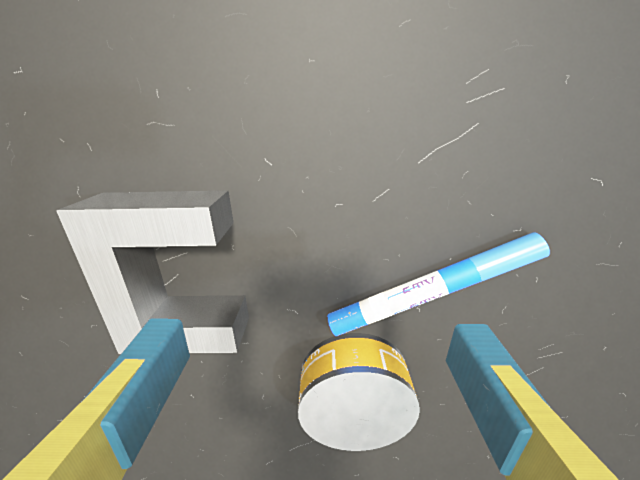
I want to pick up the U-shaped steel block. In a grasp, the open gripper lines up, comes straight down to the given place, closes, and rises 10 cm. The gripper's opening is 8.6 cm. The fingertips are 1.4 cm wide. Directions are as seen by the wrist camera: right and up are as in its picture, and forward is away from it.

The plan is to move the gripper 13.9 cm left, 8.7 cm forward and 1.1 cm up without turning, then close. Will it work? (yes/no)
yes

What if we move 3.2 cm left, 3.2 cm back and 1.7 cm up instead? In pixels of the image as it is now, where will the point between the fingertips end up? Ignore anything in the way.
[170, 313]

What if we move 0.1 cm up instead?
[318, 338]

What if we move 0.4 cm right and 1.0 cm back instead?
[332, 353]
